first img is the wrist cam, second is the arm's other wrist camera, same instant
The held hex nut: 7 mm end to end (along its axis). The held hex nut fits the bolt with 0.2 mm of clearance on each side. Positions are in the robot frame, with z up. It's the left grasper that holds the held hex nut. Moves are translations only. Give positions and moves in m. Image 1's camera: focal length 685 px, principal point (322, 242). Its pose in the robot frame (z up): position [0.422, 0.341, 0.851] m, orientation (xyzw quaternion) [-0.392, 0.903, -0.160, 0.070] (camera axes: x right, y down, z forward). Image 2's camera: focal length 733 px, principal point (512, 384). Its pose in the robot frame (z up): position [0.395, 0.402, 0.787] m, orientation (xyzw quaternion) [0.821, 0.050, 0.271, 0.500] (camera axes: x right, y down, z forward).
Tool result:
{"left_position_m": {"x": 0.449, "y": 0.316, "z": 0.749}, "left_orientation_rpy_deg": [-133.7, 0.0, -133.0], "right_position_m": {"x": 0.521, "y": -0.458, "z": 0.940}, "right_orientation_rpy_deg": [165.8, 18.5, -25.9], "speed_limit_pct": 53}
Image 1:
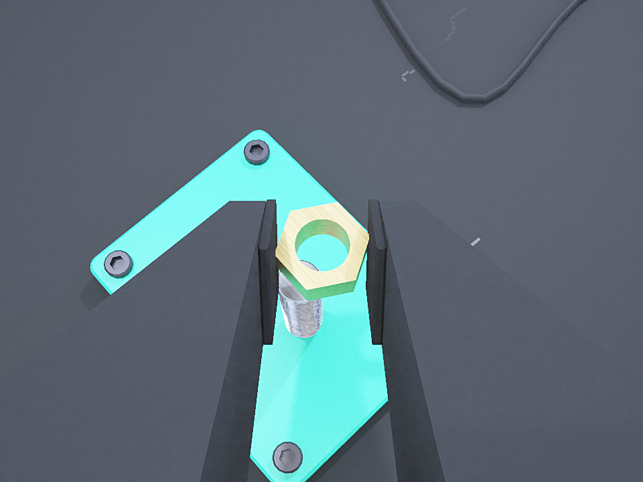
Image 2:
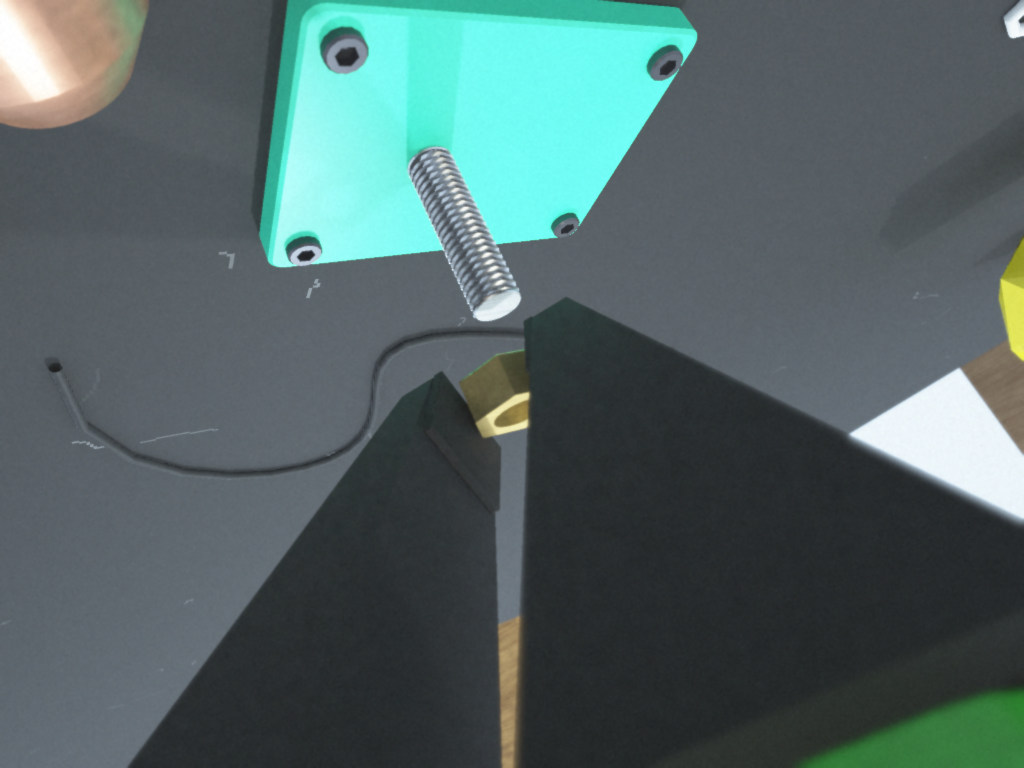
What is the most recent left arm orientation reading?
[-133.7, 0.0, -133.0]
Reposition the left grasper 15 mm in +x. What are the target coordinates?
{"x": 0.464, "y": 0.316, "z": 0.749}
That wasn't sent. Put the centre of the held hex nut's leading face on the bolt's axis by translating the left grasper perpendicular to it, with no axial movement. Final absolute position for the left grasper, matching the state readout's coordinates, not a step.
{"x": 0.451, "y": 0.319, "z": 0.749}
